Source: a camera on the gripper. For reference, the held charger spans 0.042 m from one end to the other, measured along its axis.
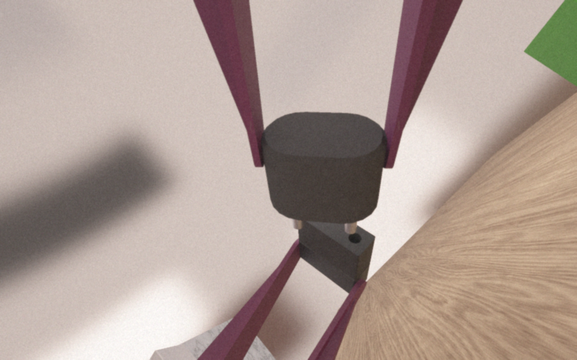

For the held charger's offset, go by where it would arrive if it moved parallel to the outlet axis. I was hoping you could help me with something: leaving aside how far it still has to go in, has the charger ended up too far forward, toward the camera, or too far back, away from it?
forward
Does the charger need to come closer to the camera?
No.
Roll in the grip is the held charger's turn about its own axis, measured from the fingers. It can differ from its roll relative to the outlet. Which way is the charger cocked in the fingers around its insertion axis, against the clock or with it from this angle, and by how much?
With the clock, 5°
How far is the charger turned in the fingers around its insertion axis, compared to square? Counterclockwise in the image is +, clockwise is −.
-5°
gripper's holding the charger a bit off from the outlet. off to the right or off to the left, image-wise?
to the left
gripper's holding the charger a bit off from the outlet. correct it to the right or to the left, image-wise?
to the right
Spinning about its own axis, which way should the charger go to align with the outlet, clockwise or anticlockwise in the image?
It should go clockwise.
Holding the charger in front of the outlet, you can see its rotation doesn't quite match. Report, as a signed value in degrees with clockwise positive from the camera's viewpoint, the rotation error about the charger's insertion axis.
-33 degrees
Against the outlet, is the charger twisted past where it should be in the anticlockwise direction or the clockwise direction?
anticlockwise
